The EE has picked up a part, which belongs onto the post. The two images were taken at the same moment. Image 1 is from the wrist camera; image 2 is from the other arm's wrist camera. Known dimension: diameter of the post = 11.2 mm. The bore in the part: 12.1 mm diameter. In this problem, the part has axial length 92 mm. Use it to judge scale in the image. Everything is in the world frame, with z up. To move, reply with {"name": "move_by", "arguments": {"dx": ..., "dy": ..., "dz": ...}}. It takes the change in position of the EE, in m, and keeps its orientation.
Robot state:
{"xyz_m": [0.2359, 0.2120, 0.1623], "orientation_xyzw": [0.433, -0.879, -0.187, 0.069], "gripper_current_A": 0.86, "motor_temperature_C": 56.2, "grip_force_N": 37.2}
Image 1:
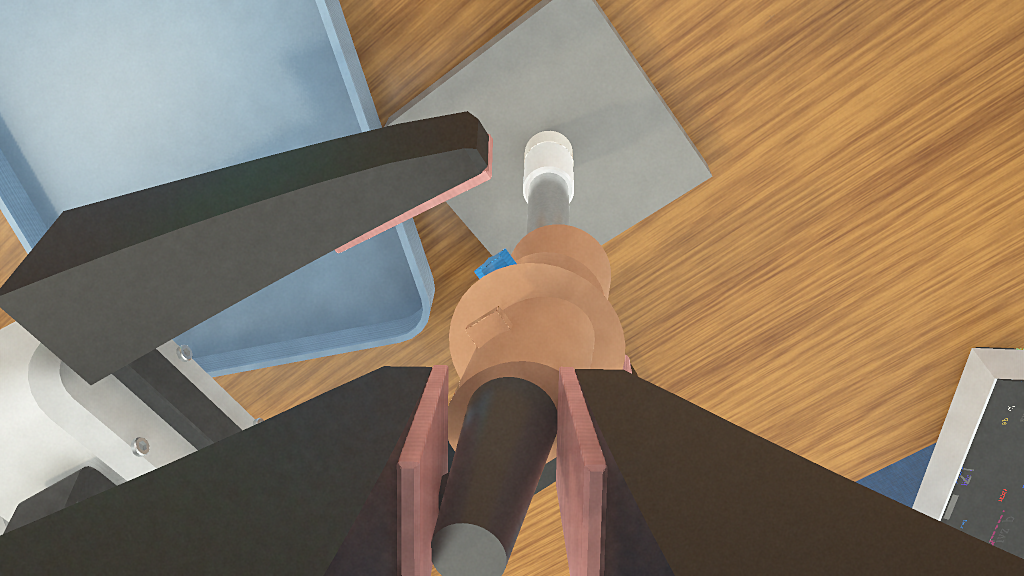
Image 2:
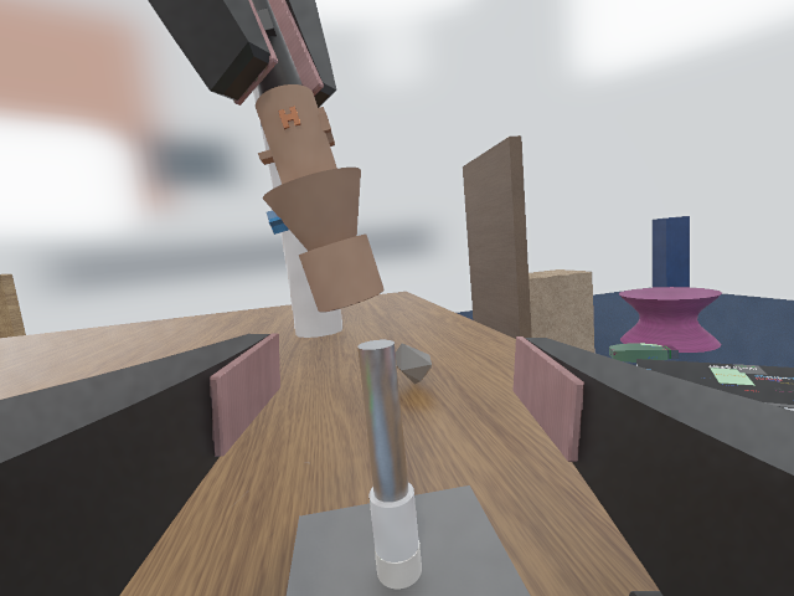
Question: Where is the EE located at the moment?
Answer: [0.2359, 0.2120, 0.1623]
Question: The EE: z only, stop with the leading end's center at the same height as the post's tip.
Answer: {"name": "move_by", "arguments": {"dx": 0.0000, "dy": 0.0000, "dz": -0.0133}}
